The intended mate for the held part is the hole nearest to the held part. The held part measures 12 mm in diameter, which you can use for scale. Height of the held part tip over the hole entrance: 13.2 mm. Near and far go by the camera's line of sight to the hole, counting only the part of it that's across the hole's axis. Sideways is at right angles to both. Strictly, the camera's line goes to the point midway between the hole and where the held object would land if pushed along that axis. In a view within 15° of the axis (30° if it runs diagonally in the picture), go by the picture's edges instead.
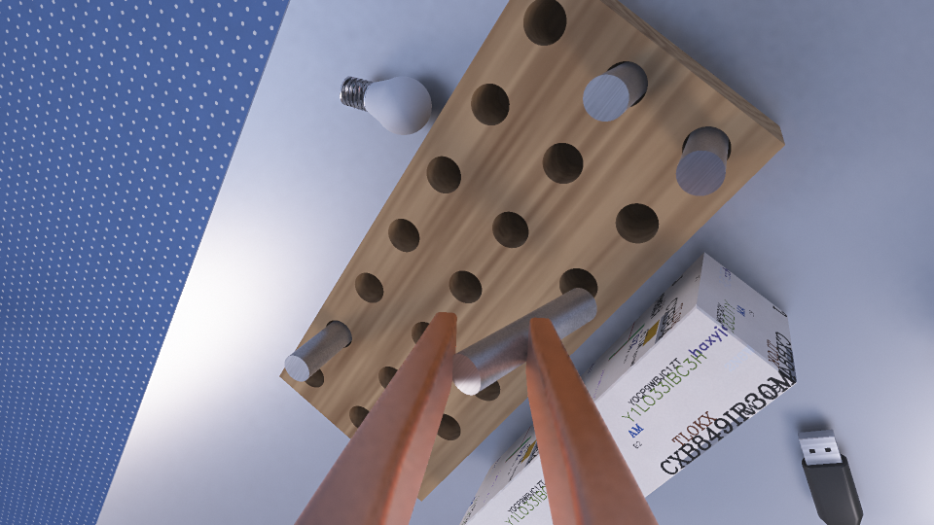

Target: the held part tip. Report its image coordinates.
(581, 304)

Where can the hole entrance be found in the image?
(578, 286)

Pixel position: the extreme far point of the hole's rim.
(570, 301)

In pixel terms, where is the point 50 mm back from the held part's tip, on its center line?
(481, 364)

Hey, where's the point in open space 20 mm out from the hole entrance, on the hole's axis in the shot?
(564, 310)

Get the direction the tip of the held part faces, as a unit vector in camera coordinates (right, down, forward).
[0.68, -0.28, 0.68]

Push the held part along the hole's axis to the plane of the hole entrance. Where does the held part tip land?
(589, 289)

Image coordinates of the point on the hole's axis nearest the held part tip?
(569, 301)

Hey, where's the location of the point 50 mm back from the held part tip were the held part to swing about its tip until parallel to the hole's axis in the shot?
(538, 385)

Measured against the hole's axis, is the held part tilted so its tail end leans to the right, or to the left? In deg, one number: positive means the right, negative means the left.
-19.0

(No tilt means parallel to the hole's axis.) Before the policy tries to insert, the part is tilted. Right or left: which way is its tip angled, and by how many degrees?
Right, 19.0 degrees

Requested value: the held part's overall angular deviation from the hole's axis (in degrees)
20.3°
